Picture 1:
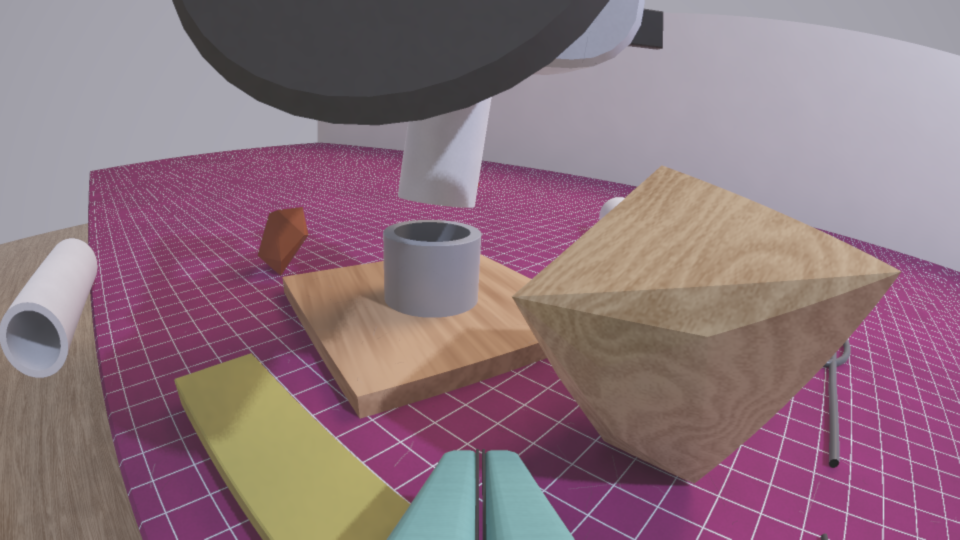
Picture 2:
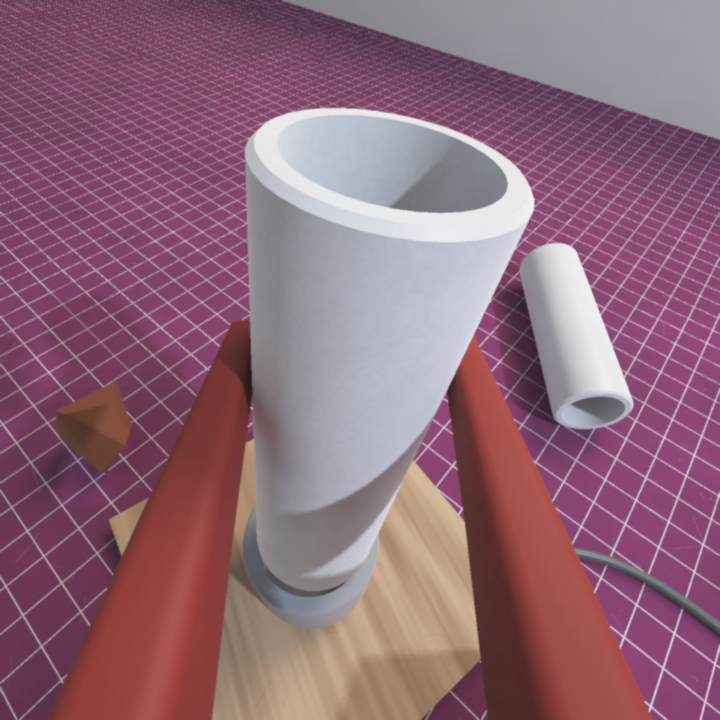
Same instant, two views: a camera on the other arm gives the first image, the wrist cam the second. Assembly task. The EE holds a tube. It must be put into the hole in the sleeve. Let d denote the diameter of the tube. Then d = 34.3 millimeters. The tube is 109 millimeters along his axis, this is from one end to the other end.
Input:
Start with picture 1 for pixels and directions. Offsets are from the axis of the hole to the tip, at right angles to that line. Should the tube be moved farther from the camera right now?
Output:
Yes
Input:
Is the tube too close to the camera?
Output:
Yes.
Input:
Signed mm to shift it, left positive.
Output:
1 mm
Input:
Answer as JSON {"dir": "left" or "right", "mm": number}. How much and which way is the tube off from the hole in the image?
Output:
{"dir": "right", "mm": 1}
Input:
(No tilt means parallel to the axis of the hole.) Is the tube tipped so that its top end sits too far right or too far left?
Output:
right
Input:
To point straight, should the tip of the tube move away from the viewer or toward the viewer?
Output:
away
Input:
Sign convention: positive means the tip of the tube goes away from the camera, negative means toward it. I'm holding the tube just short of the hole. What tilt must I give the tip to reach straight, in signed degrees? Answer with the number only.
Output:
5.4
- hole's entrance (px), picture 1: (432, 231)
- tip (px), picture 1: (436, 200)
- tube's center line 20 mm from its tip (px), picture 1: (442, 155)
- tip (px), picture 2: (315, 528)
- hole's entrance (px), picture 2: (311, 537)
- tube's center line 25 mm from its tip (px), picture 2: (323, 489)
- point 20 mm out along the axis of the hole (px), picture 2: (309, 517)
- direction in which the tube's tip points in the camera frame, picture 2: [-0.14, 0.69, 0.71]
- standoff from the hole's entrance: 1.4 cm
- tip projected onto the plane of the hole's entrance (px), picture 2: (316, 541)
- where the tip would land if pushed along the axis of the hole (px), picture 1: (435, 232)
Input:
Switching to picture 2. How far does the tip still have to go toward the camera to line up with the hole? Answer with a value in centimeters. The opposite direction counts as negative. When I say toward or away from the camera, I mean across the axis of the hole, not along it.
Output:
-0.1
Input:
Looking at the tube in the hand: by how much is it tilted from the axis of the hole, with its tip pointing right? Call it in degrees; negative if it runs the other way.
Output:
-6.5
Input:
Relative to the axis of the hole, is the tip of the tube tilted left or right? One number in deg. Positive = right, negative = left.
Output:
-6.5
